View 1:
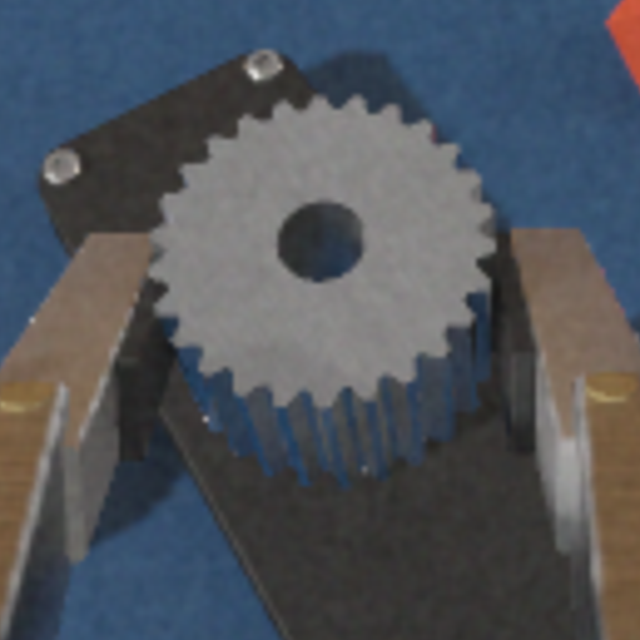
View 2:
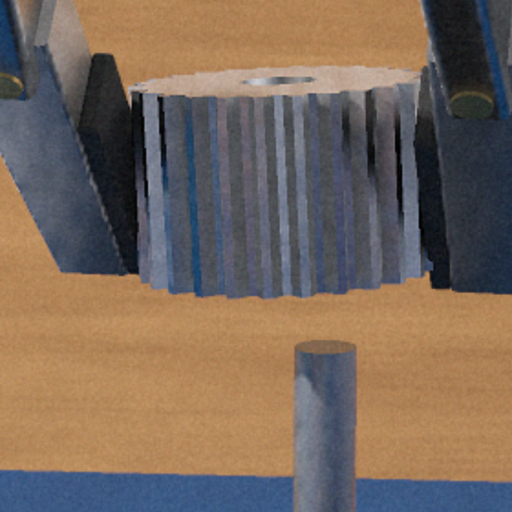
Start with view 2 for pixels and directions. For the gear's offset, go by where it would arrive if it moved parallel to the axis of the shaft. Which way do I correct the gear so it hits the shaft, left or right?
right
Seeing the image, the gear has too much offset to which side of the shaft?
The left
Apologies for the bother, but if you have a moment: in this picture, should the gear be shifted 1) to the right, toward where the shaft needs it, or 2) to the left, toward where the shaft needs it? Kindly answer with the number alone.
1
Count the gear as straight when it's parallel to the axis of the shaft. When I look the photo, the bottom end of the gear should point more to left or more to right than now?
left
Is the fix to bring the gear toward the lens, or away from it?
Away from the lens, 7 mm.
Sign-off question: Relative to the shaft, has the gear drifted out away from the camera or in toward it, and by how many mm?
In toward the camera, 7 mm
